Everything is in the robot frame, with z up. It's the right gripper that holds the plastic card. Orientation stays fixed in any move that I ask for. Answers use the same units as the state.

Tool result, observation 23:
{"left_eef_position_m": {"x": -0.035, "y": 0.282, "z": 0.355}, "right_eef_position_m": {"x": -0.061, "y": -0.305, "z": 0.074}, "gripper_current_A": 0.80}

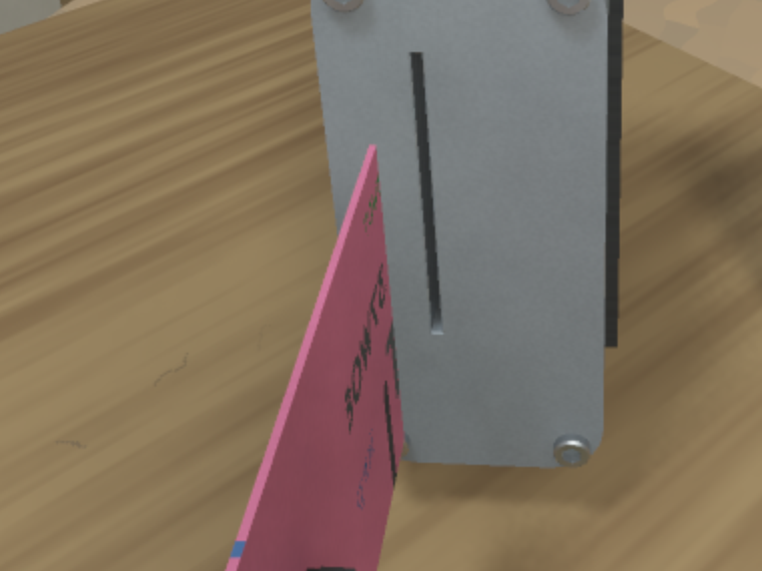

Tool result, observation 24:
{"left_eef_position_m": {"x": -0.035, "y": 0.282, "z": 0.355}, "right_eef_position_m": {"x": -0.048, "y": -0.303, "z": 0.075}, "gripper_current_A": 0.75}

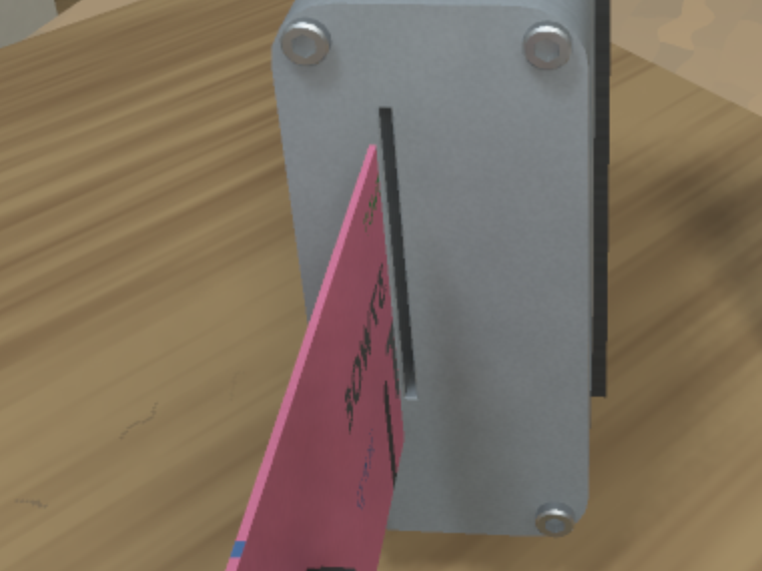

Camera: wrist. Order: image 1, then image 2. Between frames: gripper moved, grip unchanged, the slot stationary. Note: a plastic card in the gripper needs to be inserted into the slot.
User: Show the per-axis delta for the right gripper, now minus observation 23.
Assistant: {"x": 0.013, "y": 0.002, "z": 0.001}
